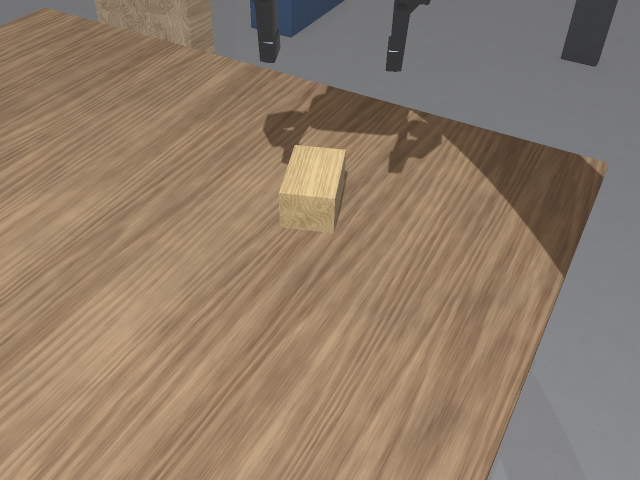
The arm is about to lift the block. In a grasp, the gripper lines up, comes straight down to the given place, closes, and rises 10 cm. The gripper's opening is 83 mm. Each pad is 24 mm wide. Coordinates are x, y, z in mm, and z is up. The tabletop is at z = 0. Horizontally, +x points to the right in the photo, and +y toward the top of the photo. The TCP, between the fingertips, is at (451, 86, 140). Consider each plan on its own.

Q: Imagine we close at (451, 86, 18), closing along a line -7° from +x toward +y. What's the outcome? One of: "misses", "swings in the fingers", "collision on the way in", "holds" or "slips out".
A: holds

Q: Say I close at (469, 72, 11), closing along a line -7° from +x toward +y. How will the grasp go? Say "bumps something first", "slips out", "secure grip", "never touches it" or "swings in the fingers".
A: bumps something first

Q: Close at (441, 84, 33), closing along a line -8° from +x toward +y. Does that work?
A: Yes.

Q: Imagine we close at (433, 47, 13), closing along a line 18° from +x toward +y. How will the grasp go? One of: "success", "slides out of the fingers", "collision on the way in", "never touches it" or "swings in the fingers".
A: slides out of the fingers

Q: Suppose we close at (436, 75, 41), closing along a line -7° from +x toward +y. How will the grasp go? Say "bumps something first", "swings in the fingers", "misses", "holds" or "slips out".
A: misses

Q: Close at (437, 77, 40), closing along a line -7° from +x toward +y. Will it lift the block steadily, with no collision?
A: No.

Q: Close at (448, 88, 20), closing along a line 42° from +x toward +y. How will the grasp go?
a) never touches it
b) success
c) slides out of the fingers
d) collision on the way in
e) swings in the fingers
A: d

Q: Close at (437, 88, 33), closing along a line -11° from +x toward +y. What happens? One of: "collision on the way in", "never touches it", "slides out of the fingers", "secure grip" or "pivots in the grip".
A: secure grip
